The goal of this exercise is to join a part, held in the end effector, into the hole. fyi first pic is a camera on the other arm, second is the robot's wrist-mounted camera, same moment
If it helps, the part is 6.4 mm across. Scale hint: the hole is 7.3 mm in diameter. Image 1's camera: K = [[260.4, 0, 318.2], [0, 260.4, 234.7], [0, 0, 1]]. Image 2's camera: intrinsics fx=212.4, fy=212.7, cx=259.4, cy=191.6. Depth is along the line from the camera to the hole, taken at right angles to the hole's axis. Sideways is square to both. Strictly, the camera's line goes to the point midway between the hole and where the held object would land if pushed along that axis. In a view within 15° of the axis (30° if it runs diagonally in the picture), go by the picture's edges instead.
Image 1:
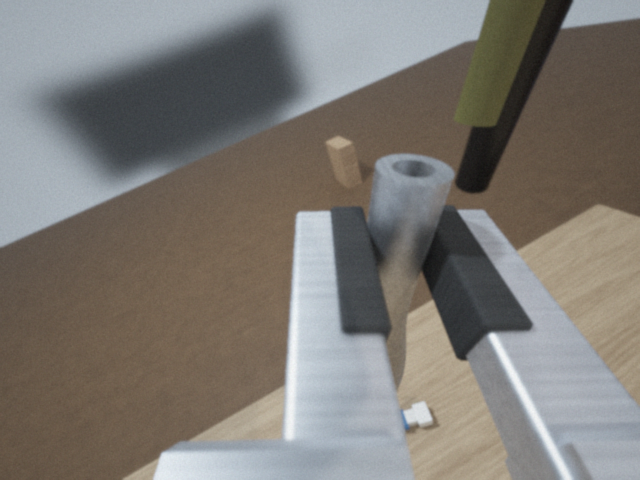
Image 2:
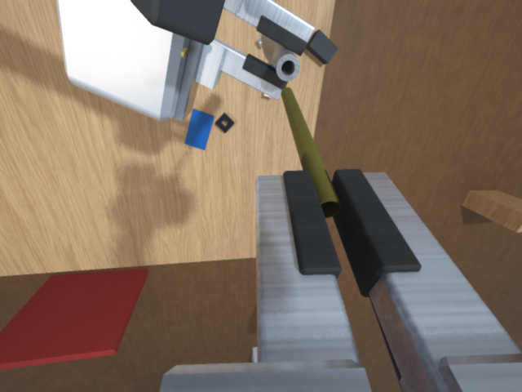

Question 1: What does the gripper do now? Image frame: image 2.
Move the part 6 mm to the right and 9 mm nearer to the camera. Then slide it straight in.
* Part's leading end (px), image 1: [474, 121]
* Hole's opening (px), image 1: [413, 168]
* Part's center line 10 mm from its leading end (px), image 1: [499, 47]
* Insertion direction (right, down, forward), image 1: [0.00, 0.79, 0.62]
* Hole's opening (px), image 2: [288, 68]
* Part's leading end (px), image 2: [286, 93]
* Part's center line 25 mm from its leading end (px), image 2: [293, 111]
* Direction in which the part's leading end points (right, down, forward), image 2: [-0.02, -0.67, 0.74]
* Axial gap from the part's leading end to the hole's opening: 6 mm
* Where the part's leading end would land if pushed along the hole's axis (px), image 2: [285, 89]
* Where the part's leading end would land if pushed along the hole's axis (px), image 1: [461, 158]
